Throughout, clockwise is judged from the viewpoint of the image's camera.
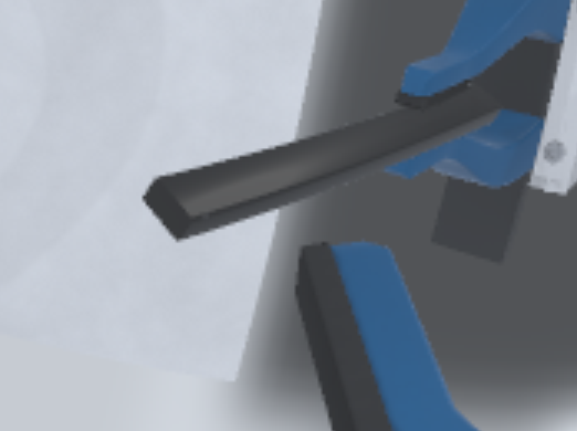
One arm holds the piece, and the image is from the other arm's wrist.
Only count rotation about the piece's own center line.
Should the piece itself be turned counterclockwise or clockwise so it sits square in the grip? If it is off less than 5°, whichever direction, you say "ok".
Counterclockwise
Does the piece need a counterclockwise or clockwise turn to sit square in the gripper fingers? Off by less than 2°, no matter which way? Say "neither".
Counterclockwise
